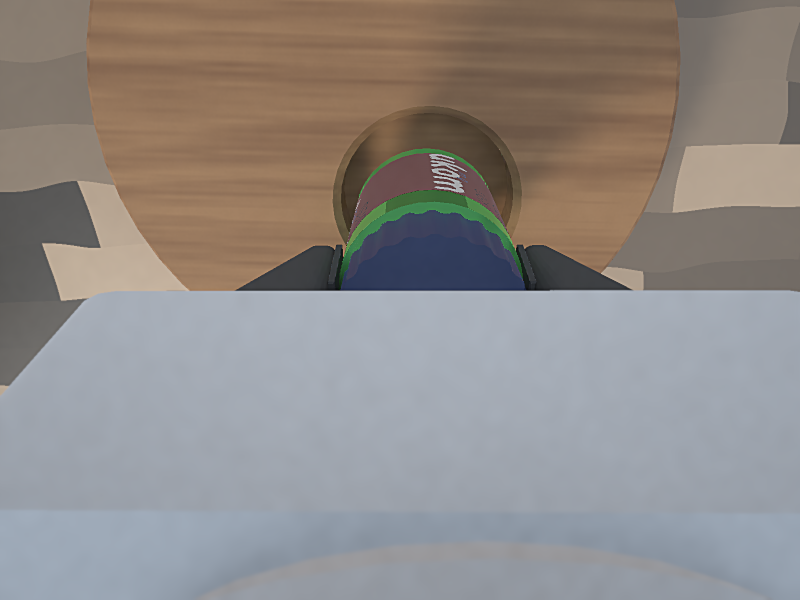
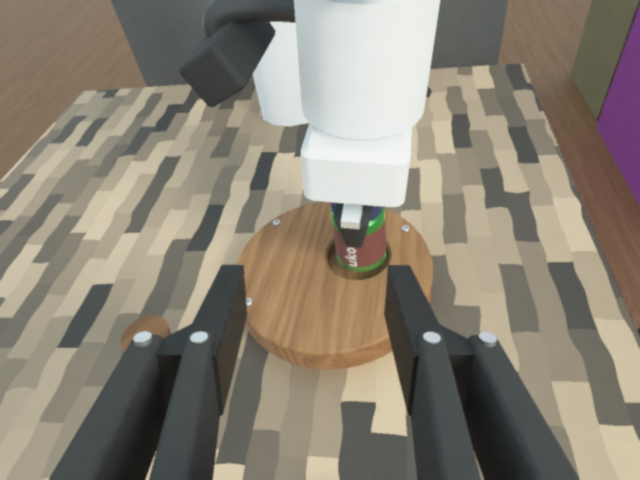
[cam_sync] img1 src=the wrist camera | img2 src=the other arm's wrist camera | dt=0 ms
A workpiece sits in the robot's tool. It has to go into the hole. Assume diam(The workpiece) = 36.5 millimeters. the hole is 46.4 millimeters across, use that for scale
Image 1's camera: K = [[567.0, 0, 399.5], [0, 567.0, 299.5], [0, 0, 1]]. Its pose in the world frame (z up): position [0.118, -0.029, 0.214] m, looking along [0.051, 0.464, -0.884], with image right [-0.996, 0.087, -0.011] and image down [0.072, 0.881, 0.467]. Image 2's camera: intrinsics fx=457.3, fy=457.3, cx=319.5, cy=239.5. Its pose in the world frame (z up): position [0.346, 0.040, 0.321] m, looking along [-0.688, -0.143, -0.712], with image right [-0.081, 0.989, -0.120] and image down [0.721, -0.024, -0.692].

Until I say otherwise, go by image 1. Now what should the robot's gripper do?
It's lined up and straight, so slide it straight in.
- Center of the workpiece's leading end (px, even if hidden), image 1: (424, 215)
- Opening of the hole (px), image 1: (426, 204)
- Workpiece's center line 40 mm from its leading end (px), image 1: (429, 279)
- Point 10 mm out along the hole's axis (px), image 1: (428, 216)
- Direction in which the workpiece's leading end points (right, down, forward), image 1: [0.01, -0.46, 0.89]
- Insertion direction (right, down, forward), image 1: [0.01, -0.47, 0.88]
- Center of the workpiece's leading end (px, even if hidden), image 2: (361, 254)
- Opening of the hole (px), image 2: (357, 253)
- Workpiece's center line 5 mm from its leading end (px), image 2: (361, 249)
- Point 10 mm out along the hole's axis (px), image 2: (356, 244)
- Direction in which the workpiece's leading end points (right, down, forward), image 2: [0.12, 0.69, 0.71]
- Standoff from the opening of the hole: 0 mm
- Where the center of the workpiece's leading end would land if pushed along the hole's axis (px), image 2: (361, 254)
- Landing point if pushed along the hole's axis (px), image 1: (424, 214)
